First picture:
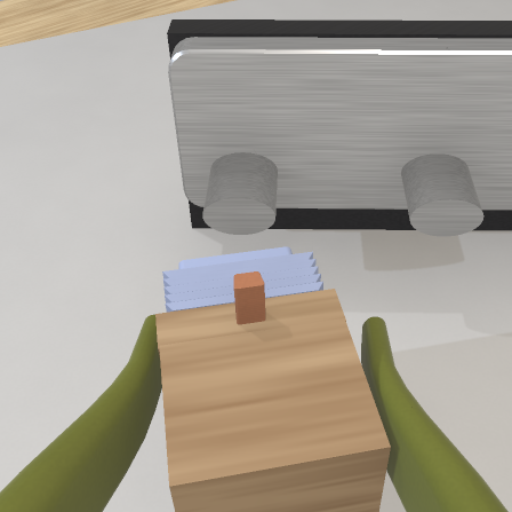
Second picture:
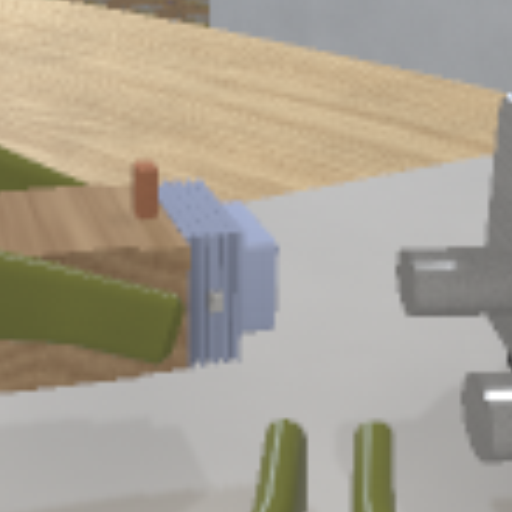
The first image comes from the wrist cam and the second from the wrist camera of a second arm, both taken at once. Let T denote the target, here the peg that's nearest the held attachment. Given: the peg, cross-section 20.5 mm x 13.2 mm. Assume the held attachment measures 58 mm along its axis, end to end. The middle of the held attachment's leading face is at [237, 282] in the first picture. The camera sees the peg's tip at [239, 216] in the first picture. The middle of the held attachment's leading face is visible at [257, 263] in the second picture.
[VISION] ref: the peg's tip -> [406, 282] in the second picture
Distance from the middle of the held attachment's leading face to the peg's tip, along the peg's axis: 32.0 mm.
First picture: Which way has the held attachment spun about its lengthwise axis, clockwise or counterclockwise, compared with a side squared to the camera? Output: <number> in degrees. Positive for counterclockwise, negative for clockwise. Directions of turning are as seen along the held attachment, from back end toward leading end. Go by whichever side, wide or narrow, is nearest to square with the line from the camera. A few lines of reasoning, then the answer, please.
Across its leading end, its midline runs from [182, 289] to [291, 275]
Square to the camera, that would run from [183, 293] to [290, 271]
So it's rolled about 5° clockwise
Answer: -5

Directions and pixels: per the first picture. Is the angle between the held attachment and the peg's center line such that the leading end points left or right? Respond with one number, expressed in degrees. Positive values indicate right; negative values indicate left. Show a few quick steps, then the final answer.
Leading end at [237, 282]
50 mm back along its center line: [274, 466]
If it were straight, that would be at [218, 472]
The difference has a component of 55.8 px right
At about 5.45 px/mm, that's 55.8 / 5.45 = 10.2 mm
Its back end leans asin(10.2 / 50) = 12° that way, so its leading end points left
Answer: -12

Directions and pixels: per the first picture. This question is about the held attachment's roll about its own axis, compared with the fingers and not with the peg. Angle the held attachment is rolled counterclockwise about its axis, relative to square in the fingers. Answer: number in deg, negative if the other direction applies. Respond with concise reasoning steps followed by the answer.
Across its leading end, its midline runs from [182, 289] to [291, 275]
Square in the fingers, that would run from [182, 289] to [291, 275]
So it's rolled about 0°
Answer: 0

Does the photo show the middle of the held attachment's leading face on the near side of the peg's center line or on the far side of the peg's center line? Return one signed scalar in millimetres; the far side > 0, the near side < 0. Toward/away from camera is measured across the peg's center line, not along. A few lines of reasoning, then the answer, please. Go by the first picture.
The first picture: leading end at [237, 282], peg at [239, 216]
The second picture: leading end at [257, 263], peg at [406, 282]
Let g be the gap along the axis, d the offset away from the first picture's camera, and s the offset to the right in the first picture
s ≈ 1.3 mm
In the first picture it looks 15.5 mm out along the axis: 0.63 g + 0.78 d = 15.5
In the second picture it looks 30.4 mm out along the axis: 0.98 g + 0.11 d - 0.19 s = 30.4
Solving: g = 31.9 mm, d = -5.9 mm
Answer: -5.9

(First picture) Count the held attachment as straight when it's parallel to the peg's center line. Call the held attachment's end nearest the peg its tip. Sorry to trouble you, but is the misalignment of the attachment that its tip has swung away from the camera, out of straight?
Yes

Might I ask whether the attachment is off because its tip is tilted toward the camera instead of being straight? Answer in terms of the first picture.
No
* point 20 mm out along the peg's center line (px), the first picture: [233, 265]
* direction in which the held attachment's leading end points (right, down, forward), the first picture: [-0.19, -0.66, 0.73]
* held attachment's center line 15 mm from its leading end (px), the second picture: [185, 269]
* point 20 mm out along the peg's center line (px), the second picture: [312, 283]
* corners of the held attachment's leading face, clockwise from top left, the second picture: [240, 199], [279, 243], [275, 331], [237, 281]
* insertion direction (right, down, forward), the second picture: [0.98, -0.02, 0.19]
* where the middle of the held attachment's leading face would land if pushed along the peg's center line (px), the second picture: [410, 261]
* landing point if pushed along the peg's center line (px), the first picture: [245, 200]
